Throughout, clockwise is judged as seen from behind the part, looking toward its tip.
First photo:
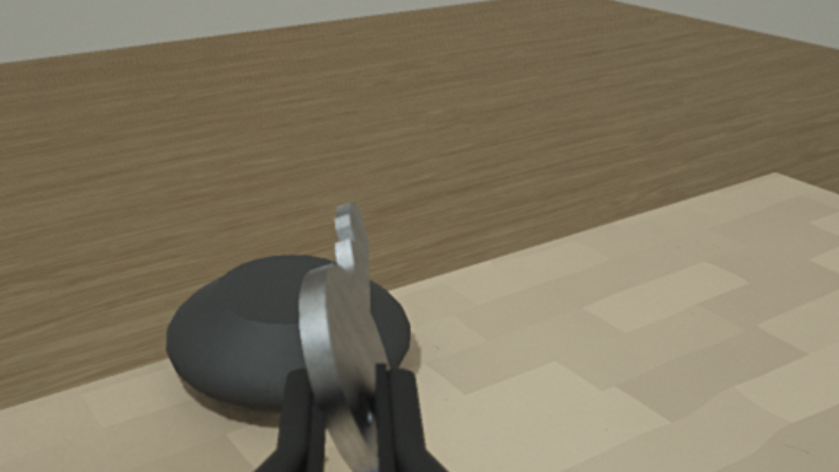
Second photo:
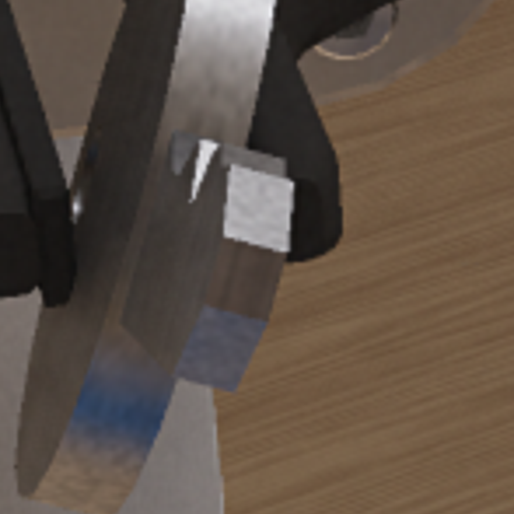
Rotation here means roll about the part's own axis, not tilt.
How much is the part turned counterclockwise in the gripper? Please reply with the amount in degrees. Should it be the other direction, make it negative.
22.1
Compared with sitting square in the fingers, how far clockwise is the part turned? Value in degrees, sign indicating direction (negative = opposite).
-22.1
